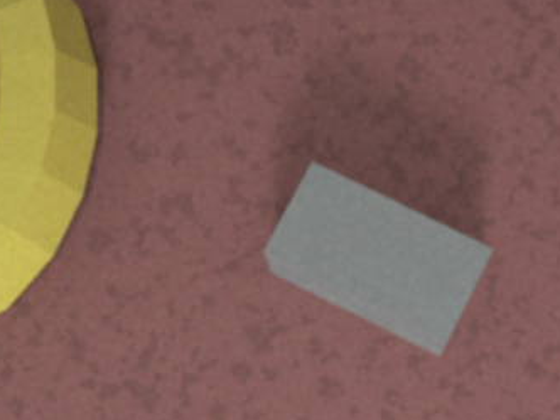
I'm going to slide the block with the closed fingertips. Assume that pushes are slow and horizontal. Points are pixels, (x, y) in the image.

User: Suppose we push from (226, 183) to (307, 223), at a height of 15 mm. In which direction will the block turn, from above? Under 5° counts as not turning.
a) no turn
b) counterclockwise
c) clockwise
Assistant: a
